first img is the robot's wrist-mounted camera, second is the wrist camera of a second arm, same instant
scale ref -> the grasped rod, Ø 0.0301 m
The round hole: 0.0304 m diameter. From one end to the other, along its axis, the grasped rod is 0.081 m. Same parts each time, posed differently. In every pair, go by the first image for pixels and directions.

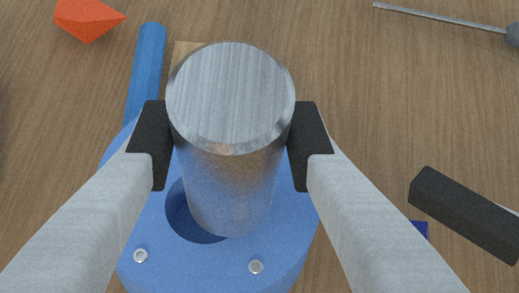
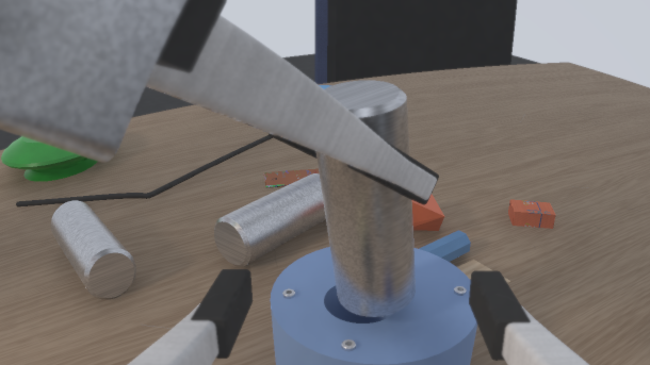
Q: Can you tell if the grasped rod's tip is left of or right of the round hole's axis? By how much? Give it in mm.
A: Right, 8.7 mm

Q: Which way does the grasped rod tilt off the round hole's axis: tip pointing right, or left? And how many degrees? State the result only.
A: Right, 1 degree

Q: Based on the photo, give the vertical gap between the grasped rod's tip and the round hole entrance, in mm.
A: 7.9 mm

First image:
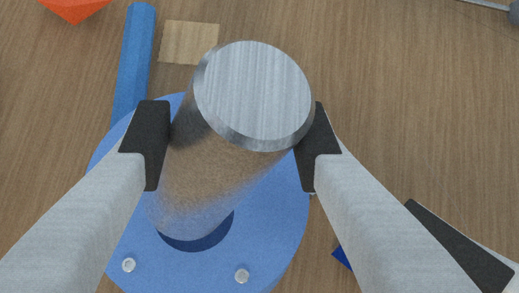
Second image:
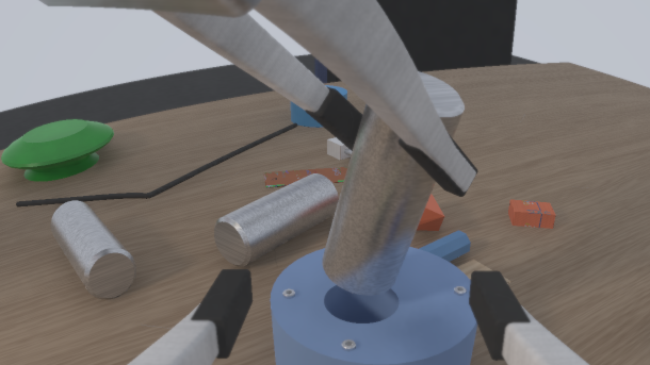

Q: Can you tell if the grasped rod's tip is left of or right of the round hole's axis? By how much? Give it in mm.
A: Left, 2.5 mm

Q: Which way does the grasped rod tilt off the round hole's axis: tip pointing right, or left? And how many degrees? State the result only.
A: Left, 16 degrees

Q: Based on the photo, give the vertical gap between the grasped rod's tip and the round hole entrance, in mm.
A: 12.7 mm
